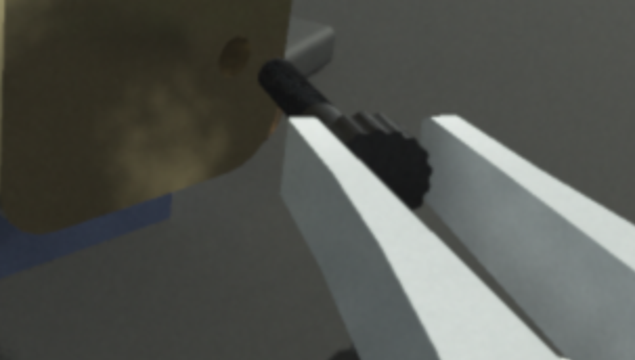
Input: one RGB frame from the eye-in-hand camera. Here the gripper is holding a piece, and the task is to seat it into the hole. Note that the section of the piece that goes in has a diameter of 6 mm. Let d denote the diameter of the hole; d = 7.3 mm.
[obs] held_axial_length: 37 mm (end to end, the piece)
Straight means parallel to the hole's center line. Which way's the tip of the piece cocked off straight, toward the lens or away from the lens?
Away

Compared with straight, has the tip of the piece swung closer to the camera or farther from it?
farther

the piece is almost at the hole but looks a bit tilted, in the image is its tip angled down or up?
its tip is angled up.
